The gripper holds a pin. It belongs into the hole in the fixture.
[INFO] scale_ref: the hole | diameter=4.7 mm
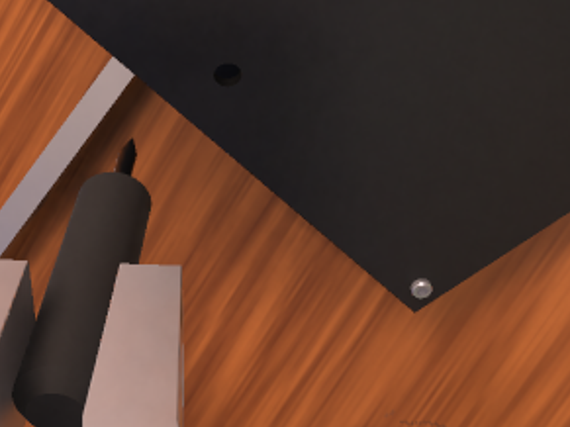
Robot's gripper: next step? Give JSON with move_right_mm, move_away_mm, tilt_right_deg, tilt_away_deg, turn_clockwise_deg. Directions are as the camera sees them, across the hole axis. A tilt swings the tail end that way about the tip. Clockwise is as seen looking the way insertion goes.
{"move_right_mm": 15.4, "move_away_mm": -5.4, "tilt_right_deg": 6, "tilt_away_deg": 2, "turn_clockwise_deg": 0}
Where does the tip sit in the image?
(132, 139)
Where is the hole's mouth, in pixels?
(227, 75)
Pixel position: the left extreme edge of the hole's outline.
(213, 75)
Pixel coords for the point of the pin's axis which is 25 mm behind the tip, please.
(102, 244)
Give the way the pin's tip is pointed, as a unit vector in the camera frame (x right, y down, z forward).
[0.00, -0.47, 0.88]
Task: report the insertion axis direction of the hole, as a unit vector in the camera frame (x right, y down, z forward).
[-0.11, -0.50, 0.86]
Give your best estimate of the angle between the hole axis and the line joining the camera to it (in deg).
33
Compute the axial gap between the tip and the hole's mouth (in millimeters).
10
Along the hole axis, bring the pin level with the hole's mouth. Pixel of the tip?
(135, 102)
